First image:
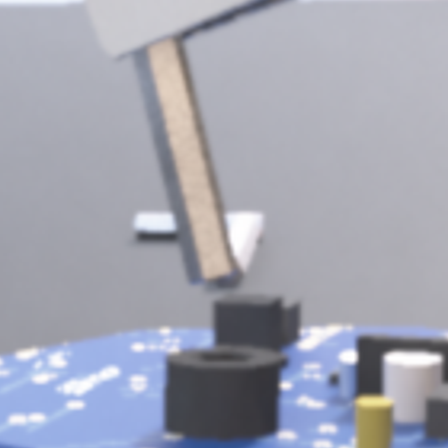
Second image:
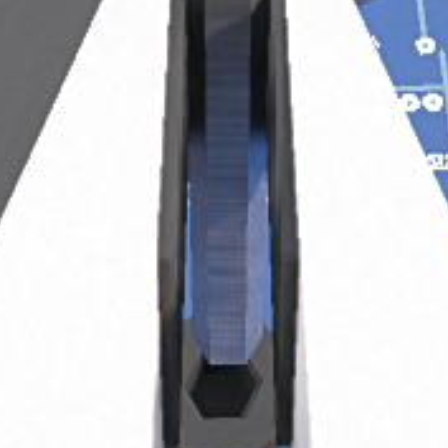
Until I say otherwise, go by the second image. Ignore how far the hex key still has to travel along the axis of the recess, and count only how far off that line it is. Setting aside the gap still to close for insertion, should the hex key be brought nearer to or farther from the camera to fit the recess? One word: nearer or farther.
nearer
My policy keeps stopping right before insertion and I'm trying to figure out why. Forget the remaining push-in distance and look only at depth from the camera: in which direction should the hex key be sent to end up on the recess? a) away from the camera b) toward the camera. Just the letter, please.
b
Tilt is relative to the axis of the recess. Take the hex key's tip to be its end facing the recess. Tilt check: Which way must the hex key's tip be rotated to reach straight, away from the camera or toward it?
The tip must be rotated 15° away from the camera.
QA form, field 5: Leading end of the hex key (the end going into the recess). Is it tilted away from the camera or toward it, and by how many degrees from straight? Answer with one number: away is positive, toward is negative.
-15°
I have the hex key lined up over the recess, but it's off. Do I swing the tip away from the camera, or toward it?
Away from the camera.
